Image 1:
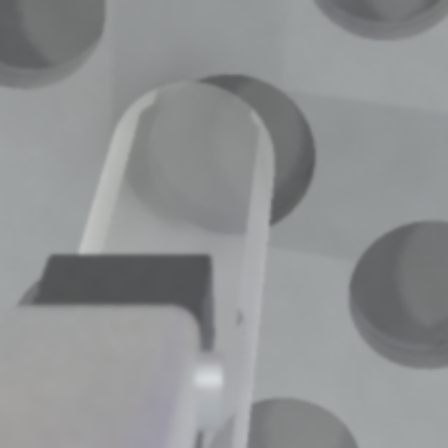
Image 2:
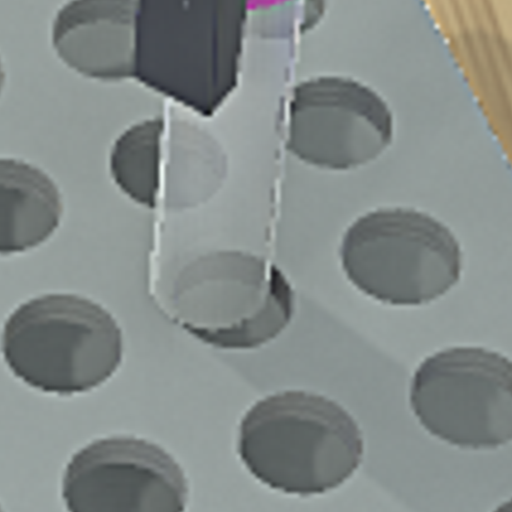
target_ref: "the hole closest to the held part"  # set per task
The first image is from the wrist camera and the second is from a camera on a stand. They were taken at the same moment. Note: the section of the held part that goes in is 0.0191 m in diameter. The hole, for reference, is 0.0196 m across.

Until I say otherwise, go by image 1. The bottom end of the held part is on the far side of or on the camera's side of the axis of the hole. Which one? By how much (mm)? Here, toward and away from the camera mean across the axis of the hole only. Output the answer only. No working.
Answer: far side, 1 mm
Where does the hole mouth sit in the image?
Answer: (231, 156)
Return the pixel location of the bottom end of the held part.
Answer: (193, 158)
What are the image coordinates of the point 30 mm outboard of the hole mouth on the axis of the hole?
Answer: (219, 255)
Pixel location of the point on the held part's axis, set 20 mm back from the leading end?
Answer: (179, 225)
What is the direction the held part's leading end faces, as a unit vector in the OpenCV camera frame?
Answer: [0.01, -0.52, 0.86]
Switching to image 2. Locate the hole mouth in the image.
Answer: (232, 299)
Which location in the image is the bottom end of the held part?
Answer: (209, 285)
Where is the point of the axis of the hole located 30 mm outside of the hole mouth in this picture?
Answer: (249, 187)
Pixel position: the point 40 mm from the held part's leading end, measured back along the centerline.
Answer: (224, 136)
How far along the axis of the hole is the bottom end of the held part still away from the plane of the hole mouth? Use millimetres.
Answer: 0 mm
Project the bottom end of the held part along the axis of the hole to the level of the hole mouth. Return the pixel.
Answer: (209, 287)
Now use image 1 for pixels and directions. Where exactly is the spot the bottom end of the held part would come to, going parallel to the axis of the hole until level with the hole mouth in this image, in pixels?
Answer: (193, 156)
